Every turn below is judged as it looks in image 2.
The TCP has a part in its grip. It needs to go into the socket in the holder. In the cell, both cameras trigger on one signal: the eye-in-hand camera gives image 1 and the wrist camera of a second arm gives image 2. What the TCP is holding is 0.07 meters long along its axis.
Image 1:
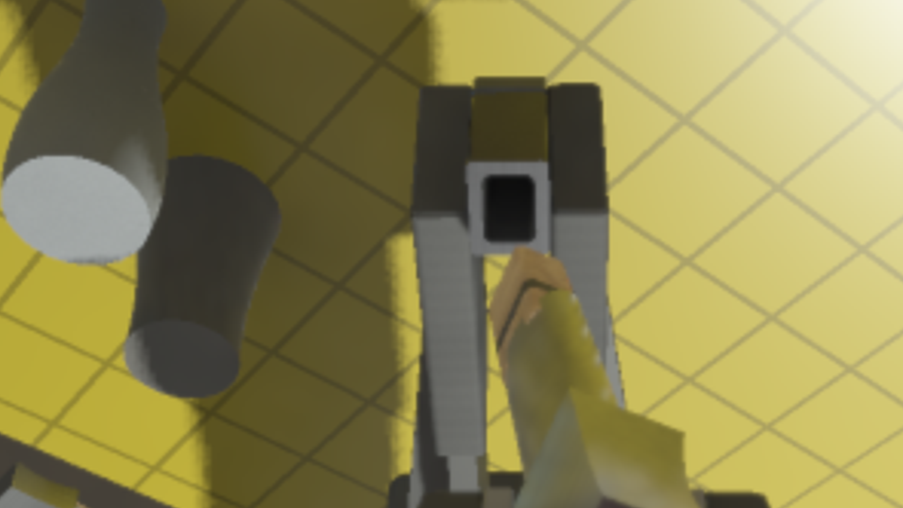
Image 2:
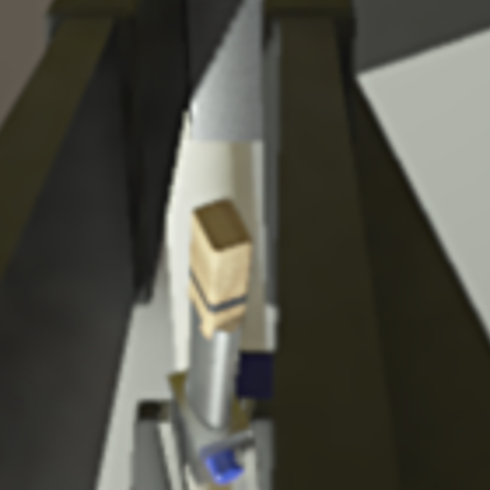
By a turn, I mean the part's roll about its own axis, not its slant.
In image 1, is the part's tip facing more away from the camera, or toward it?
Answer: Away
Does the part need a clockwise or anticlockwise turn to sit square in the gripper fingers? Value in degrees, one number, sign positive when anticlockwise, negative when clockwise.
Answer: -25
